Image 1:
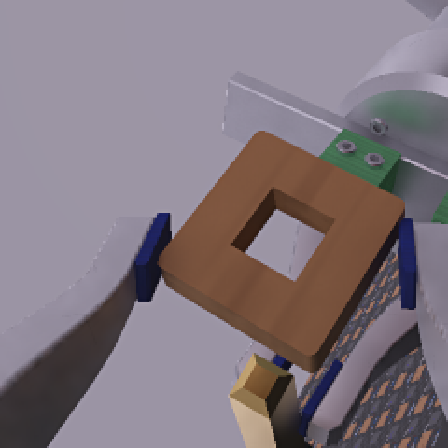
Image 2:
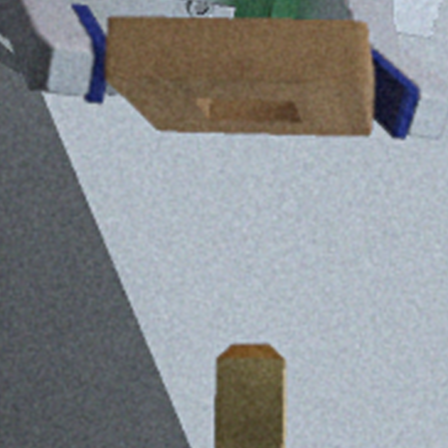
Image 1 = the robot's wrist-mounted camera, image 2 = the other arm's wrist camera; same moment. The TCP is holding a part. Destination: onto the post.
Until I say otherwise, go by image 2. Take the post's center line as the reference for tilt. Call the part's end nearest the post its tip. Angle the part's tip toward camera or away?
toward

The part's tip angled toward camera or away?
away

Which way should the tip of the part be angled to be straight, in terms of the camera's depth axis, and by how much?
Toward the camera, 2°

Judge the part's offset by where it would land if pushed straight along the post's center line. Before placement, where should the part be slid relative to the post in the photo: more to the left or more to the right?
It should be slid more to the right.

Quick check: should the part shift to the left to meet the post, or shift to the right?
It should shift to the right.

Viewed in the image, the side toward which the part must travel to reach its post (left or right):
Right

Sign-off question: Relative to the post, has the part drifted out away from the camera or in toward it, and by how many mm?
In toward the camera, 12.3 mm
